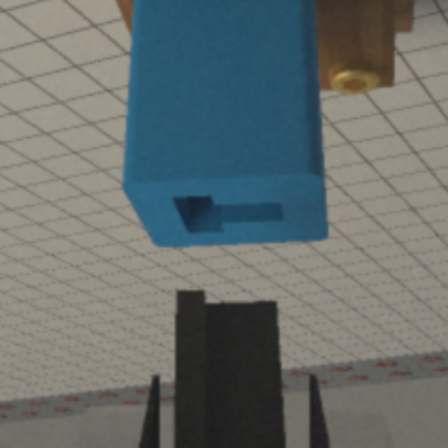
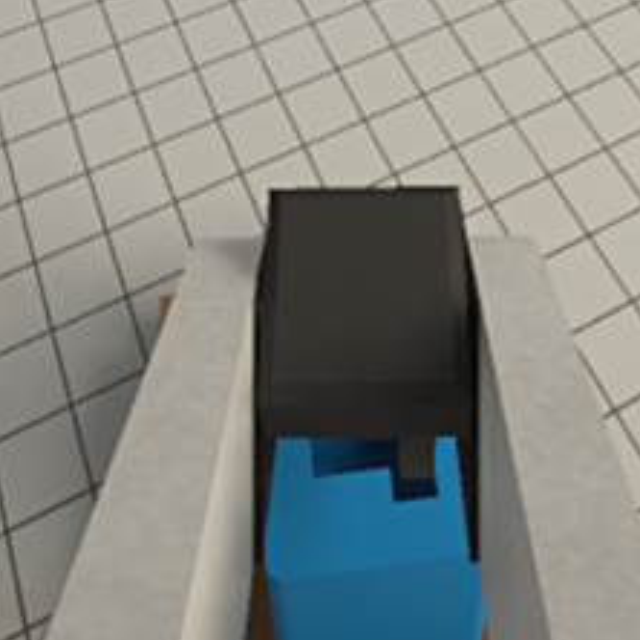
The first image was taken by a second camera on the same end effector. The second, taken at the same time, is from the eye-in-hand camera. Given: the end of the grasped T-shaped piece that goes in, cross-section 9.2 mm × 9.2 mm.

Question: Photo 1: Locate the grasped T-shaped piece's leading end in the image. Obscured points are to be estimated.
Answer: (227, 311)
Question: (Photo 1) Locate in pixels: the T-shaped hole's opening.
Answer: (231, 213)
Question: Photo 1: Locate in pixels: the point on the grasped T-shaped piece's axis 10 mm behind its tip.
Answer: (230, 425)
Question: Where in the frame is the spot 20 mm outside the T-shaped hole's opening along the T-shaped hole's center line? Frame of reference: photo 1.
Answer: (232, 433)
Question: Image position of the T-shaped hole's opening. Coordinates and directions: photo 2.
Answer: (370, 436)
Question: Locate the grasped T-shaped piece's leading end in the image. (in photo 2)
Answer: (374, 410)
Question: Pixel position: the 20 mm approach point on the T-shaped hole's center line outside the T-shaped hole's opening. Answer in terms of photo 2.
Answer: (369, 320)
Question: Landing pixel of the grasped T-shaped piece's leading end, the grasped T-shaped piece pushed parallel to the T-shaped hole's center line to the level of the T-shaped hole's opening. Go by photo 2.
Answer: (374, 464)
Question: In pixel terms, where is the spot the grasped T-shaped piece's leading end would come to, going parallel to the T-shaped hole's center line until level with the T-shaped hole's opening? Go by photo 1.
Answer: (227, 206)
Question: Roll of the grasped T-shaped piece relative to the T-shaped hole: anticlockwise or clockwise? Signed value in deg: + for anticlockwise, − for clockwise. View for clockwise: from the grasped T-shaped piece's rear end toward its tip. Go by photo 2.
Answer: -7
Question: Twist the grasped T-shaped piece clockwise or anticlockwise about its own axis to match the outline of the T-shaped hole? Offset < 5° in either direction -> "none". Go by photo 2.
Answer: Anticlockwise
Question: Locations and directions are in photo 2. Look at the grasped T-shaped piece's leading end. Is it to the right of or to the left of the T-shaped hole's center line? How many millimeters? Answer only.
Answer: Right, 0.4 mm
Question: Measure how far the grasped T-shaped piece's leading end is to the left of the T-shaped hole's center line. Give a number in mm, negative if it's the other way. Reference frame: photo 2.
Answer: -0.4
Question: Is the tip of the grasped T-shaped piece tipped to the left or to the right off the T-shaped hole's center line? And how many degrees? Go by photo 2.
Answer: Right, 1°
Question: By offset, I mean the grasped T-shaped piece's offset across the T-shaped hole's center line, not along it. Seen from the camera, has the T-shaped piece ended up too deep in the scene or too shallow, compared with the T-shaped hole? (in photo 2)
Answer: Too shallow
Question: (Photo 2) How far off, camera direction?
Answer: 2.1 mm too close to the camera.
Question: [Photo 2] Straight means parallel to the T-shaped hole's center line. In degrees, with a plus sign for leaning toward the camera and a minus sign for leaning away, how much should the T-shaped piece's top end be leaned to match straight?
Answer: -9°
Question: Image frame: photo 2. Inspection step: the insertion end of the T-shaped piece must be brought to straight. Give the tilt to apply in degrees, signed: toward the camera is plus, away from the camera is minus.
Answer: 9°
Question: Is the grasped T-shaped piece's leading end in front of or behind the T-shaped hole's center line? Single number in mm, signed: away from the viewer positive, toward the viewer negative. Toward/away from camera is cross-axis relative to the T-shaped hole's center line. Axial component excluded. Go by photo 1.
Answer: -2.1
